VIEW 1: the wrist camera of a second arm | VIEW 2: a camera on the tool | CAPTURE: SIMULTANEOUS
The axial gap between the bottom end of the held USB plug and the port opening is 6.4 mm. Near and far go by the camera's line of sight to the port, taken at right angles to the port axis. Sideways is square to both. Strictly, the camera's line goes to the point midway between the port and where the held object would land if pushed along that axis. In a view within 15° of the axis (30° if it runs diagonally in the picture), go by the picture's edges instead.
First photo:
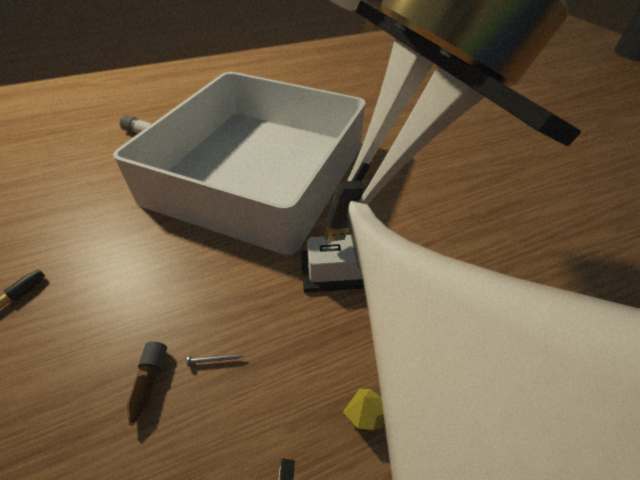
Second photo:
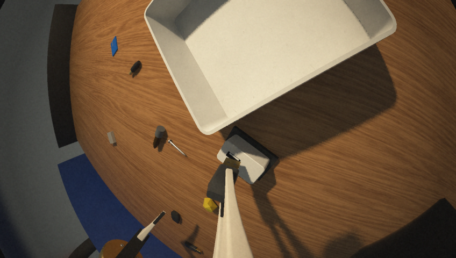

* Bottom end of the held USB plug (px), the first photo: (334,238)
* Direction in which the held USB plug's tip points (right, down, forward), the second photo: [0.28, -0.36, 0.89]
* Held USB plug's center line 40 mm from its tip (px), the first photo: (353,184)
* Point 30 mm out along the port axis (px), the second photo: (214,175)
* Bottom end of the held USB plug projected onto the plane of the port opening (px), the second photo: (236,158)
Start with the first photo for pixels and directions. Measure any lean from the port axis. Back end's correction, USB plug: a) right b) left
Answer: b
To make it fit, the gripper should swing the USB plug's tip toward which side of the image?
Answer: Right
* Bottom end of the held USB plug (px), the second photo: (233,161)
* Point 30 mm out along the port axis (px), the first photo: (331,211)
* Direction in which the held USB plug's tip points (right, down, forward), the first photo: [-0.21, 0.69, 0.69]
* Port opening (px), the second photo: (233,157)
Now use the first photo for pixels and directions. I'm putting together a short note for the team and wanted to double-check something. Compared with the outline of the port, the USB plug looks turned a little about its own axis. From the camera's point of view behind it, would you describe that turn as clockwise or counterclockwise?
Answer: Counterclockwise
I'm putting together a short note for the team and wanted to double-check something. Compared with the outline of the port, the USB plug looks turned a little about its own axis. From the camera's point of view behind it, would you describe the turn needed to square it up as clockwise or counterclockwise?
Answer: Clockwise
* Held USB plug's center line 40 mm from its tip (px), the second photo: (215,196)
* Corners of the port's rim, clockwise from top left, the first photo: (319,245), (339,244), (341,250), (320,251)
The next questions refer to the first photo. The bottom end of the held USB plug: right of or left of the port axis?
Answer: Right
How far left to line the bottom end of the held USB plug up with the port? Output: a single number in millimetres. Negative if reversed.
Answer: 2.2
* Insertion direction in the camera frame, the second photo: [0.46, -0.26, 0.85]
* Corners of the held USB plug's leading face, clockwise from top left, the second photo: (226,157), (240,161), (239,166), (225,161)
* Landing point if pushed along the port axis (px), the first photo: (334,245)
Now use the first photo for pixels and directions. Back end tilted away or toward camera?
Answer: away
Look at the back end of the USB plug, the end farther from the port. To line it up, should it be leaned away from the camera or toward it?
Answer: Toward it
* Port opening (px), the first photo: (330,247)
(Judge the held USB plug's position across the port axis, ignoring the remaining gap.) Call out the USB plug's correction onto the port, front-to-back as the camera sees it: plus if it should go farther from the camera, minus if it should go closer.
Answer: -1.9 mm
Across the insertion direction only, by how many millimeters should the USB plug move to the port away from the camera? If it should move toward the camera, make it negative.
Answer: -1.9 mm
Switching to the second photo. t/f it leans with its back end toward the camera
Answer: true
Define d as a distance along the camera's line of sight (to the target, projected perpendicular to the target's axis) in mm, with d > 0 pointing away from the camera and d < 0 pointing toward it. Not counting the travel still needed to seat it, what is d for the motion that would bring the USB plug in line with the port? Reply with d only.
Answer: 2.0
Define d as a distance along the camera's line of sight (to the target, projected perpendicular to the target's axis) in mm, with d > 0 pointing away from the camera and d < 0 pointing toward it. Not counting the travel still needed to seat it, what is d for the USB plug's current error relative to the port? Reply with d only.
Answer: -2.0
